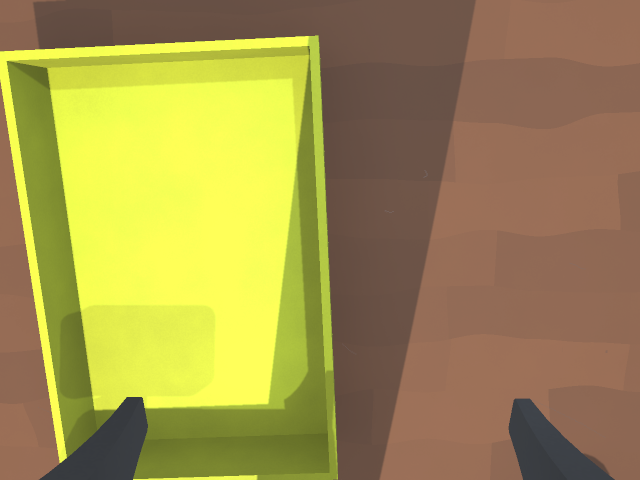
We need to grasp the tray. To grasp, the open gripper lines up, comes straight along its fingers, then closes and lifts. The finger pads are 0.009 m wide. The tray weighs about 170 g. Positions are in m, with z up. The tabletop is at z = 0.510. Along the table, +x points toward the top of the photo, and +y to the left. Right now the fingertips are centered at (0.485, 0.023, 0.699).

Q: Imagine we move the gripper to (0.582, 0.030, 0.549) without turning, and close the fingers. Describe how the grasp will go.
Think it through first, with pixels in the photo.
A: Open fingertips: (221, 30) and (401, 29)
Their height above the table: 0.039 m
Way in: a finger hits the tray at (221, 40).
Answer: A finger hits the tray on the way in.
